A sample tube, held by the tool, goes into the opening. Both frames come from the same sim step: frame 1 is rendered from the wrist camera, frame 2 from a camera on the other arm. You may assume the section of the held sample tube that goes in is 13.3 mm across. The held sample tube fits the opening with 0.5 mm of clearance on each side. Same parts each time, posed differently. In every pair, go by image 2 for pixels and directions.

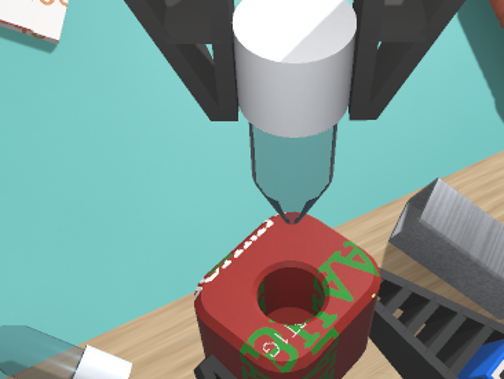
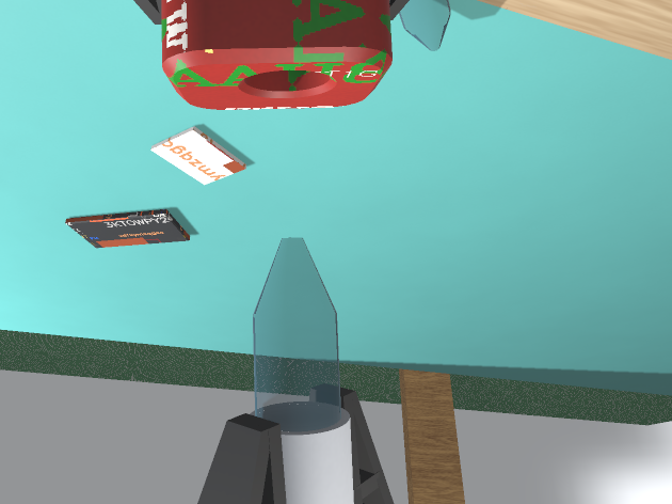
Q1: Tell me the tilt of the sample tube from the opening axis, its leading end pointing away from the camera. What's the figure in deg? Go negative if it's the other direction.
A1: 0

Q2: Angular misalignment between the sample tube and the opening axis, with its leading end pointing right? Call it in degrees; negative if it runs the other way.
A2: 0

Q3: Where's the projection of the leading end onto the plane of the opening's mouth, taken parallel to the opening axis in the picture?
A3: (287, 85)

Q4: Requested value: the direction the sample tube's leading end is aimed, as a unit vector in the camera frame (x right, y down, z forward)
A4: [-0.03, -0.99, 0.11]

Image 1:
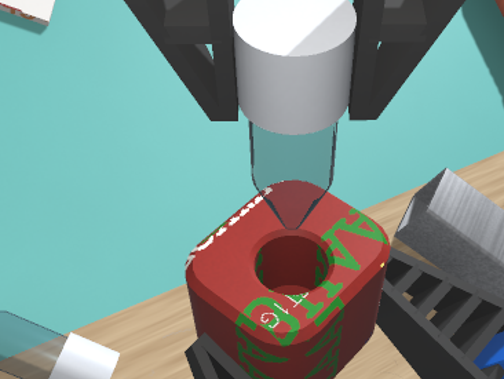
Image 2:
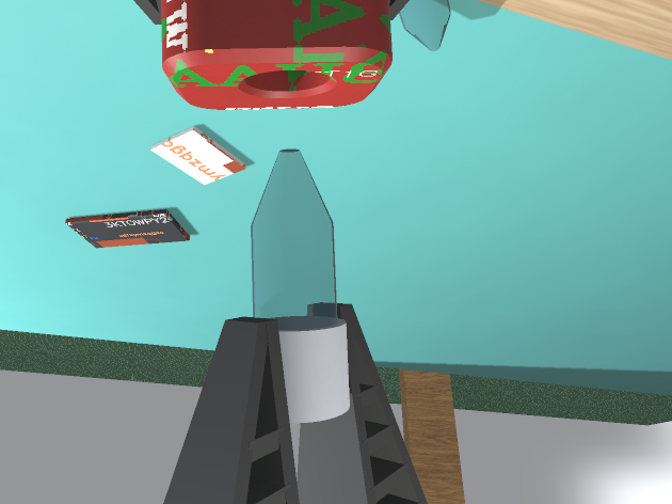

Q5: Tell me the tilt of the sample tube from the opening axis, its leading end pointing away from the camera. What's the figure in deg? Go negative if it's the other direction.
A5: 0

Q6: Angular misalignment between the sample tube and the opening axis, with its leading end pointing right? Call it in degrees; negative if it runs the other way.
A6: 0

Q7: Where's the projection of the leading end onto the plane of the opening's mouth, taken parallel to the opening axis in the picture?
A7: (287, 85)

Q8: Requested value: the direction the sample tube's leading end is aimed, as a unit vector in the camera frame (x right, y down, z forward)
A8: [-0.03, -0.99, 0.11]

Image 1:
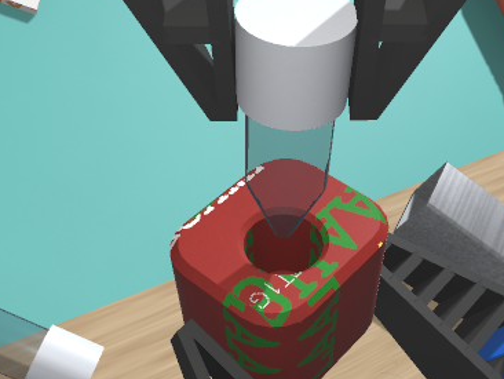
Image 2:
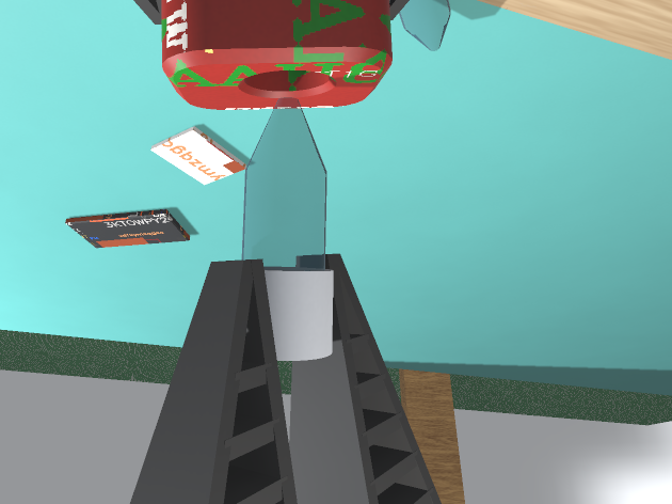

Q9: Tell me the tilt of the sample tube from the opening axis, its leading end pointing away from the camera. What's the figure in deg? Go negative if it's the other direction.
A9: 1

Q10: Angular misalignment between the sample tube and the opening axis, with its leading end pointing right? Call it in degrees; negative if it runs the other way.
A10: 4

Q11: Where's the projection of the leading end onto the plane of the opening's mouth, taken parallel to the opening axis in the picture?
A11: (287, 85)

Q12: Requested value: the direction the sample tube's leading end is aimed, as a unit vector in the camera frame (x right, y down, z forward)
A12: [0.03, -0.99, 0.12]

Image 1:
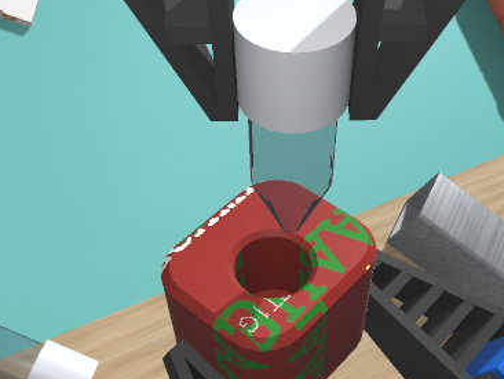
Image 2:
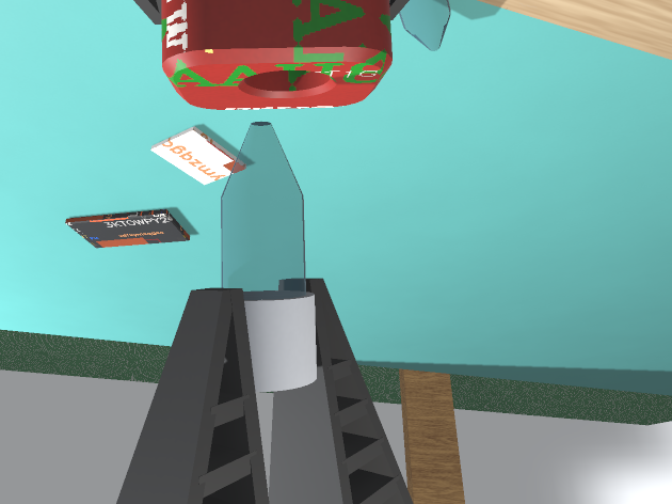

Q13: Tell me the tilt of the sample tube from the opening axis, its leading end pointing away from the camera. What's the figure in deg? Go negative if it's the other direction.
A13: 0

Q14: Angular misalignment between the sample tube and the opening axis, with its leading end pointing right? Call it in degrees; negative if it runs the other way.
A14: 1

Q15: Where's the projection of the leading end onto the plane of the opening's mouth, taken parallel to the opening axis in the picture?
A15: (260, 85)

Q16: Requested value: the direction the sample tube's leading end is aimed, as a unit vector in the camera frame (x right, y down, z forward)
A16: [-0.02, -0.99, 0.12]
